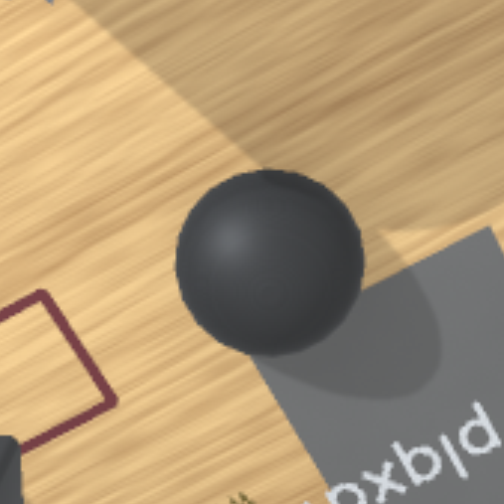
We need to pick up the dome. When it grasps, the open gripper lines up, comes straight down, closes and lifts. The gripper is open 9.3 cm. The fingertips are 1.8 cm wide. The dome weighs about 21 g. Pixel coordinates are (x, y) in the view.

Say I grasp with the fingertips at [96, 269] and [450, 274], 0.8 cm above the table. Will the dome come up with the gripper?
Yes
